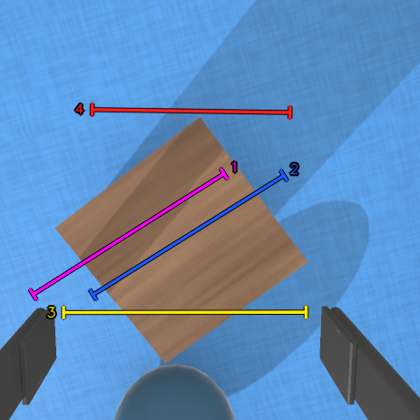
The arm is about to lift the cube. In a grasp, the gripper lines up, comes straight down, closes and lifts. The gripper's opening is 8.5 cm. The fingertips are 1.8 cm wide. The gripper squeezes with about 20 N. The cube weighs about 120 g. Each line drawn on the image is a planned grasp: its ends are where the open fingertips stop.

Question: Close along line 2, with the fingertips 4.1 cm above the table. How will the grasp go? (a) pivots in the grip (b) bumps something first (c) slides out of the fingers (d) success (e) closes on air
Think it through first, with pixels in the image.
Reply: Open fingertips: (93, 294) and (283, 175)
Way in: clear.
The fingers overlap it by 1.8 cm from their tips.
Width at the pads: 6.0 cm
Once gripped, the pads press on it about 5° from head-on.
Weight: about 120 g
Center of mass: (182, 224), 0.2 cm horizontally from the middle of where it's gripped
The pads can hold that.
Answer: d
